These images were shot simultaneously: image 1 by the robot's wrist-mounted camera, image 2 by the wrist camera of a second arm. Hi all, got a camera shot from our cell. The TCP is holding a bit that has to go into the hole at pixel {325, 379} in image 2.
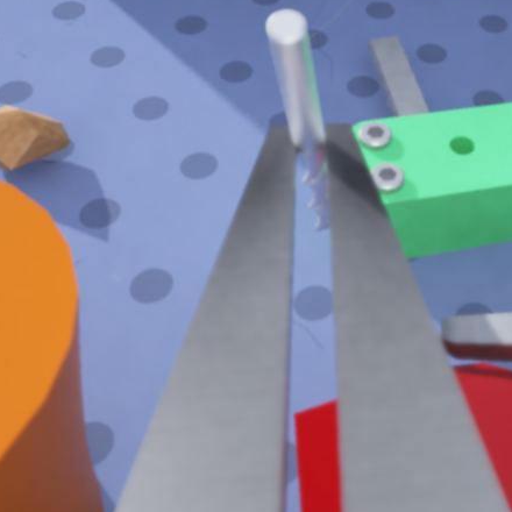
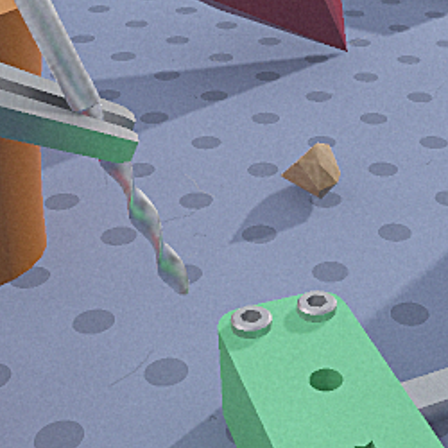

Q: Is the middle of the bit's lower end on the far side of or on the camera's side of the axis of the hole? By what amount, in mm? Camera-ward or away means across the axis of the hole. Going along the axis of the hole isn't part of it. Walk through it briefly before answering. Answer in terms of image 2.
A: Image 2: lower end at (181, 289), hole at (325, 379)
Image 1: lower end at (325, 223), hole at (462, 145)
Let g be the gap along the axis, d the offset away from image 2's camera, and s the offset to the right in image 2
s ≈ -23.1 mm
In image 2 it looks 15.7 mm out along the axis: 0.75 g + 0.66 d + 0.07 s = 15.7
In image 1 it looks -23.2 mm across the axis (right is positive): -1.0 d - 0.1 s = -23.2
Solving: g = 0.6 mm, d = 25.5 mm
=> Far side, 25.5 mm

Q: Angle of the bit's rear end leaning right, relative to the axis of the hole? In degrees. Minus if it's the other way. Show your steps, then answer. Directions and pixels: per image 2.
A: Lower end at (181, 289)
50 mm back along its center line: (49, 33)
If it were straight, that would be at (159, 18)
The difference has a component of 112.1 px left
At about 6.98 px/mm, that's 112.1 / 6.98 = 16.1 mm
Its rear end leans asin(16.1 / 50) = 19° that way, so its lower end points right
=> -19
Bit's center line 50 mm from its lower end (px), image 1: (300, 97)
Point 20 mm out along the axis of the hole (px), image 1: (472, 74)
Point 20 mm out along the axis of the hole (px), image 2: (327, 275)
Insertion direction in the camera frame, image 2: [-0.06, 0.87, 0.50]
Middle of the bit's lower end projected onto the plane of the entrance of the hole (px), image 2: (182, 293)
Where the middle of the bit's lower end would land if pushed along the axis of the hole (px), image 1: (325, 225)
